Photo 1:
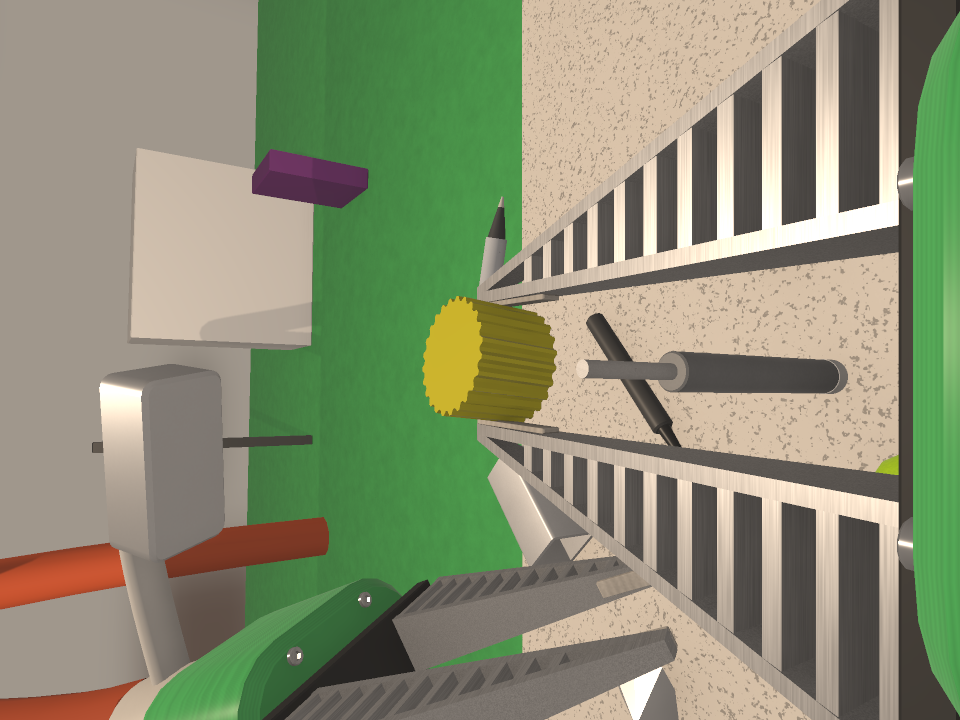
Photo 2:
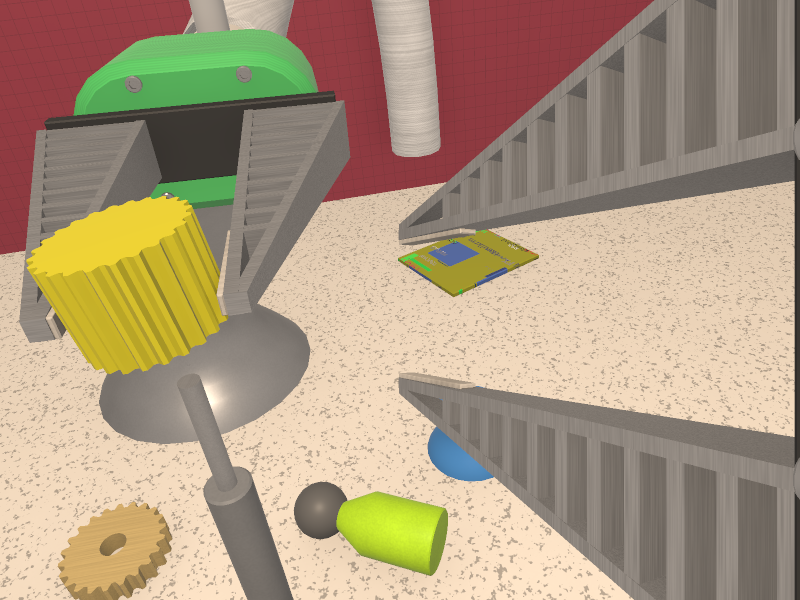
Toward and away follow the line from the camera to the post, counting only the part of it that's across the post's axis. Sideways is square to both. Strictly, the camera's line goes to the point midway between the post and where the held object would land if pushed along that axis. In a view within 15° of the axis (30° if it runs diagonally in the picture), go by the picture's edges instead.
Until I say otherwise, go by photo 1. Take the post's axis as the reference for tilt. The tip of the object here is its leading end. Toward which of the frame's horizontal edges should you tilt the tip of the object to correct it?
Toward the top edge
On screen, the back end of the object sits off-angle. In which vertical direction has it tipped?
Up
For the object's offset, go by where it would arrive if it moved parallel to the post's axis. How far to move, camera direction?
3 mm toward the camera.
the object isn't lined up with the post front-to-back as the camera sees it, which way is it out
back, away from the camera
